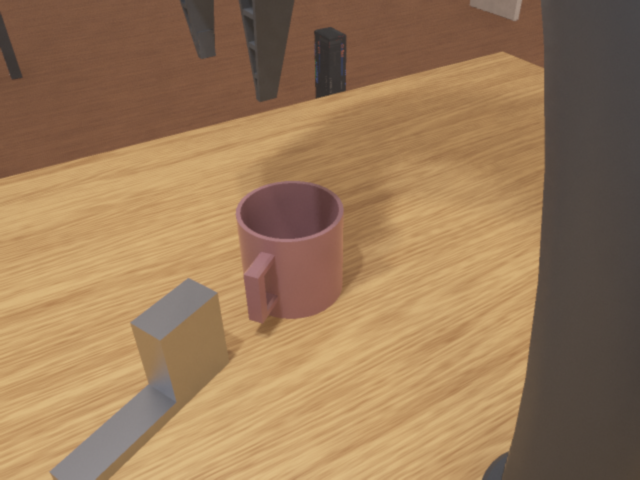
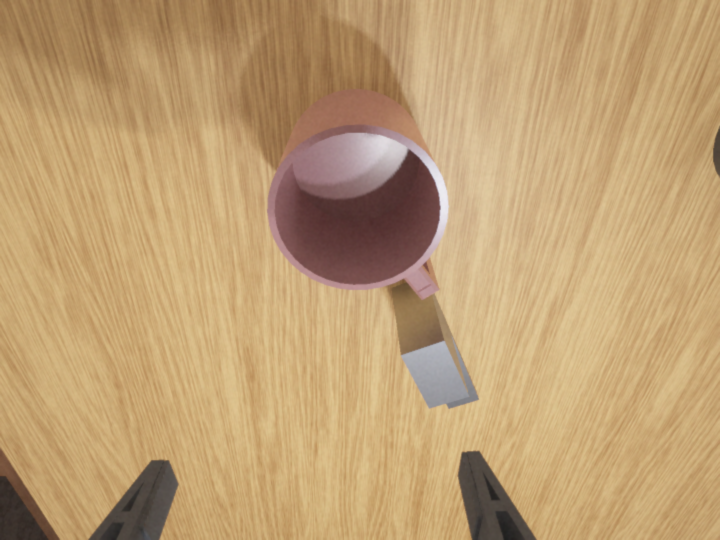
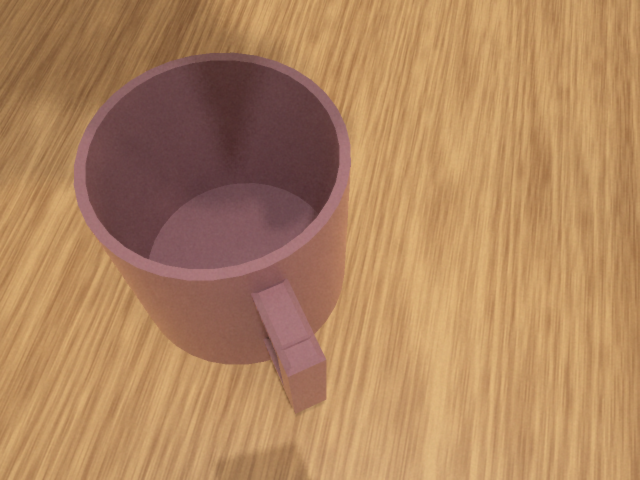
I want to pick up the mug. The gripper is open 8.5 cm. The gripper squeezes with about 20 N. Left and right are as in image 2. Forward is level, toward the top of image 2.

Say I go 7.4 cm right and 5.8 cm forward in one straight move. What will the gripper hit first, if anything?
Nothing
